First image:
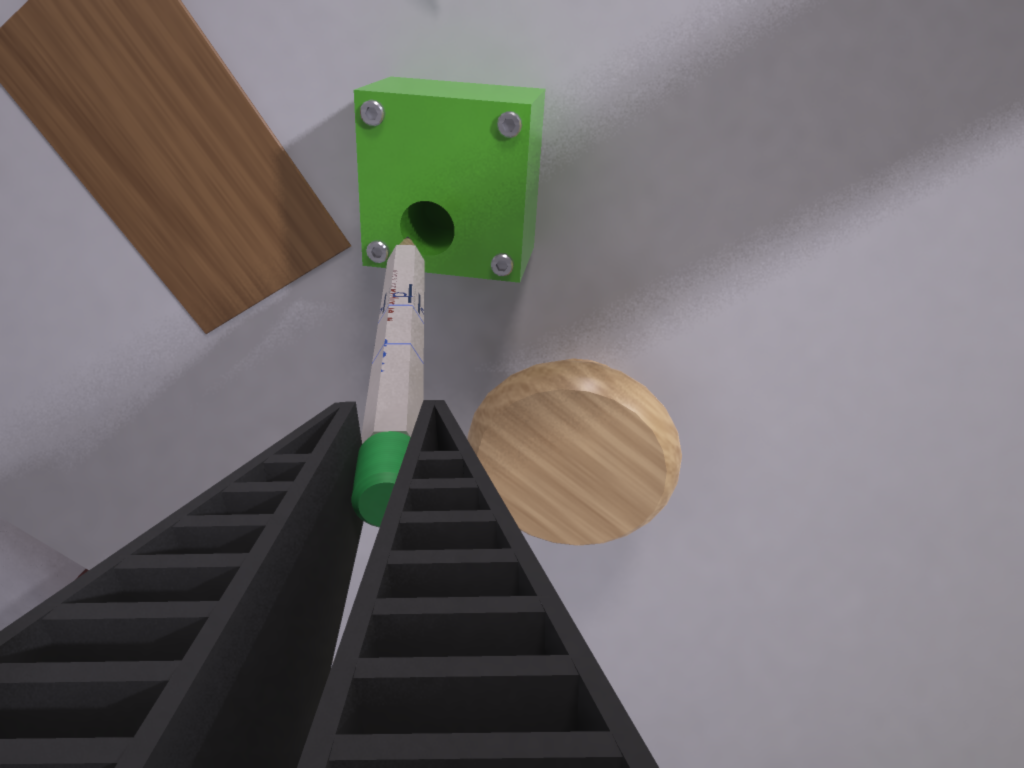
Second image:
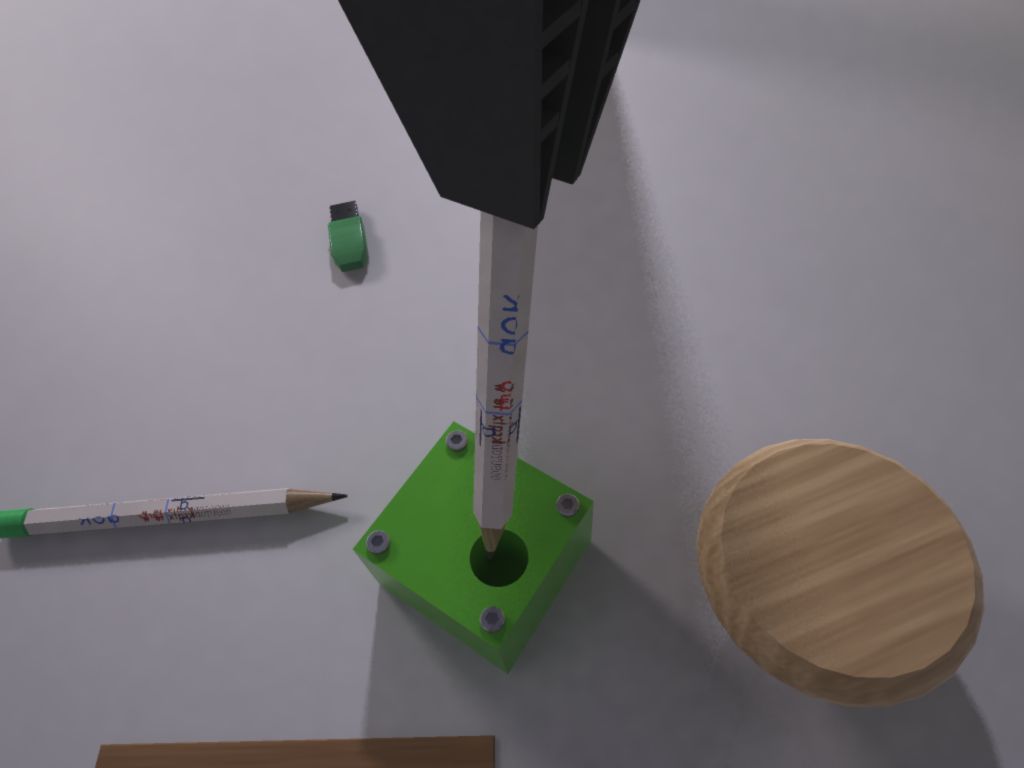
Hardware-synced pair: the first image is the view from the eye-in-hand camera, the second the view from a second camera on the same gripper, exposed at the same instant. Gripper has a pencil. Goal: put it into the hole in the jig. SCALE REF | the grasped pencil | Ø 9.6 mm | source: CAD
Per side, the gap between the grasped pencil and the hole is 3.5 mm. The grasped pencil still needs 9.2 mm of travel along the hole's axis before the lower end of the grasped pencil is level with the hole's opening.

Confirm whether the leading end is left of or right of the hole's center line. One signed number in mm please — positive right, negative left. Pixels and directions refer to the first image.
-3.4

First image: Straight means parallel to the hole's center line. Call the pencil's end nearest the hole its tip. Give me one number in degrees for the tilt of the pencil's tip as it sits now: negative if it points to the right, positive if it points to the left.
+15°

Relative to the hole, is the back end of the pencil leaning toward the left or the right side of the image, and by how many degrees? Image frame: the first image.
Toward the right side, 15 degrees
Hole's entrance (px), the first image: [427, 228]
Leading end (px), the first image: [407, 238]
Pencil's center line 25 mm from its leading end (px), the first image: [405, 266]
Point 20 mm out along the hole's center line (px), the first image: [408, 250]
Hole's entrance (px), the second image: [499, 557]
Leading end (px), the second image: [490, 557]
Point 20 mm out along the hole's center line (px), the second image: [492, 532]
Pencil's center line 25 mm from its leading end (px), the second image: [493, 502]
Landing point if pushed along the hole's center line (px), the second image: [493, 567]
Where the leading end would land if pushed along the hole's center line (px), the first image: [416, 228]
